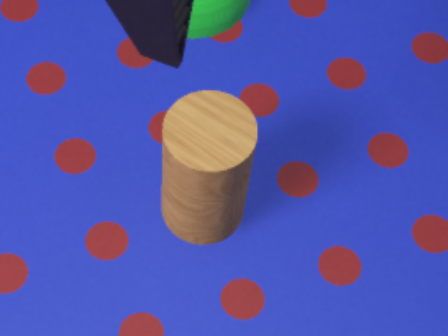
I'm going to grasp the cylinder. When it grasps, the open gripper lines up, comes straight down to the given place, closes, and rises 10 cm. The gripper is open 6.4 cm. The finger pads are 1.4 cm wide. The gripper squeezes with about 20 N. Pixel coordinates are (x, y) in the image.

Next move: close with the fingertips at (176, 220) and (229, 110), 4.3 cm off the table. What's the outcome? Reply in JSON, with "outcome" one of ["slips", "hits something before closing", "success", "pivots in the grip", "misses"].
{"outcome": "success"}
